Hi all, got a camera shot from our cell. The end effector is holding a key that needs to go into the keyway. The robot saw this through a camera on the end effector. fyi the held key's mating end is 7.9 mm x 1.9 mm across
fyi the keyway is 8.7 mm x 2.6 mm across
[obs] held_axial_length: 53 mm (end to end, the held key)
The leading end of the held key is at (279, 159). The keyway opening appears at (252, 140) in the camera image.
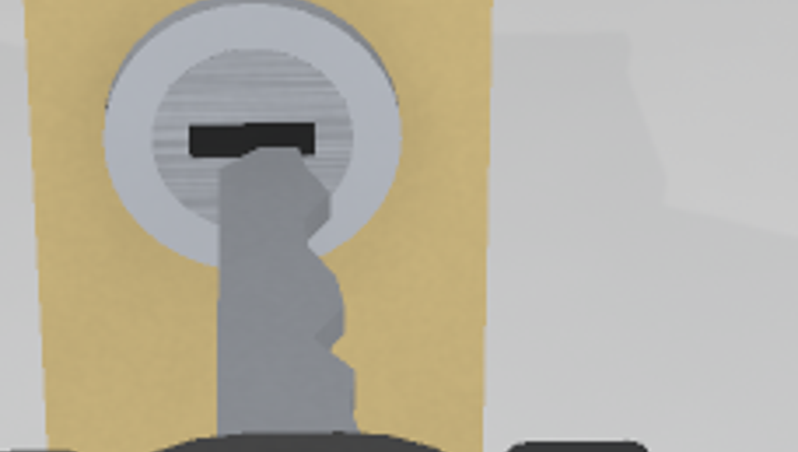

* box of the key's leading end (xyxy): [260, 146, 297, 172]
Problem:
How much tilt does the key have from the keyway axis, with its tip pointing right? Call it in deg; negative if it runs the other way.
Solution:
-0.1
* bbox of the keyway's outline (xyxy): [189, 121, 315, 158]
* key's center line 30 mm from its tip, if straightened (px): (290, 427)
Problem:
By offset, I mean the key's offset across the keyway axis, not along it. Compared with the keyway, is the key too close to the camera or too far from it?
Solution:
Too close
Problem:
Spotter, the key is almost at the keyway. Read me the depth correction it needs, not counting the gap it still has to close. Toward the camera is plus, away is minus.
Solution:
-1.9 mm
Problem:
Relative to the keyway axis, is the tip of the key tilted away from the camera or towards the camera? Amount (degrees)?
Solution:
away, 0.2°
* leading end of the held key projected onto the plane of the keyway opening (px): (277, 114)
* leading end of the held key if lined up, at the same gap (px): (253, 186)
